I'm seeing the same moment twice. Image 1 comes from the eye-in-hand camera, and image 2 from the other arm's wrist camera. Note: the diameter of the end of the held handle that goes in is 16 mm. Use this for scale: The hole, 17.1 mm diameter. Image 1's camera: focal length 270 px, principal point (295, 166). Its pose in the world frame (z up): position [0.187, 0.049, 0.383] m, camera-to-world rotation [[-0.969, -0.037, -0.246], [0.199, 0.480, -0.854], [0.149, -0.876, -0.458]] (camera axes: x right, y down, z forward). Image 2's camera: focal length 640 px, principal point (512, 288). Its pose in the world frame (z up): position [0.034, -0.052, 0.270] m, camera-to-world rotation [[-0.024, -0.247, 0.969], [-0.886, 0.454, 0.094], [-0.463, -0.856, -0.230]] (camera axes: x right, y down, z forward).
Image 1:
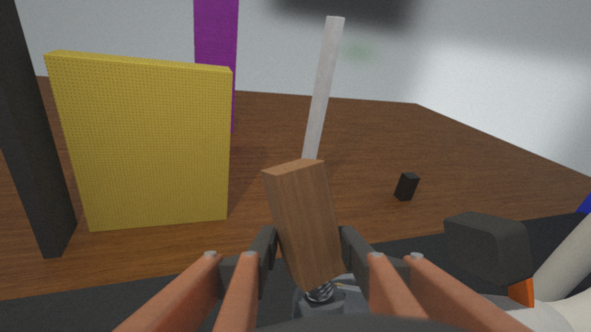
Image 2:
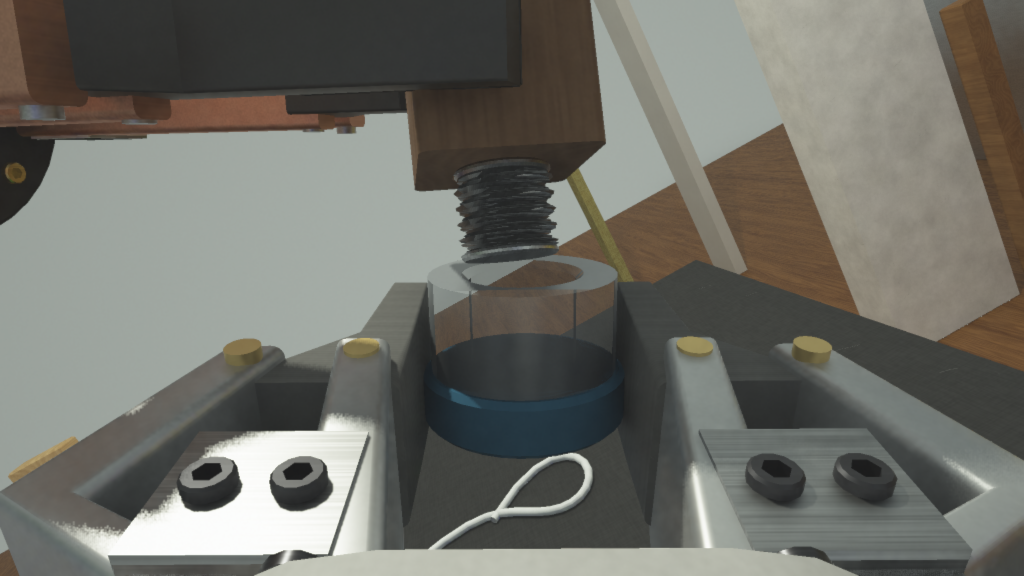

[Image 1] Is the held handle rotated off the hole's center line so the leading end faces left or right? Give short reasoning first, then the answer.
Leading end at (320, 293)
50 mm back along its center line: (301, 211)
If it were straight, that would be at (324, 205)
The difference has a component of 21.8 px left
At about 1.82 px/mm, that's 21.8 / 1.82 = 12.0 mm
Its back end leans asin(12.0 / 50) = 14° that way, so its leading end points right
So: right
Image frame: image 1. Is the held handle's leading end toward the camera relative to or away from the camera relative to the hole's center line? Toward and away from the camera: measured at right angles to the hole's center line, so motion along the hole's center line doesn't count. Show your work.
Image 1: leading end at (320, 293), hole at (318, 295)
Image 2: leading end at (510, 257), hole at (522, 272)
Let g be the gap along the axis, d the offset away from image 1's camera, and s the offset to the right in image 1
s ≈ 0.6 mm
In image 1 it looks 1.4 mm out along the axis: 0.89 g + 0.45 d = 1.4
In image 2 it looks -1.8 mm across the axis (right is positive): 0.95 d - 0.32 s = -1.8
Solving: g = 2.4 mm, d = -1.7 mm
So: toward
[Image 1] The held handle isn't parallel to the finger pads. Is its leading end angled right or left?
right
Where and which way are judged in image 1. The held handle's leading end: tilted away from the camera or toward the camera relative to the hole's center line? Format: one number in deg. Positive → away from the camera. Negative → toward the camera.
10
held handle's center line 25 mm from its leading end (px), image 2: (494, 101)
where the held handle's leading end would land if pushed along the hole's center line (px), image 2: (511, 272)
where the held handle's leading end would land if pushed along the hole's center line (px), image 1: (319, 297)
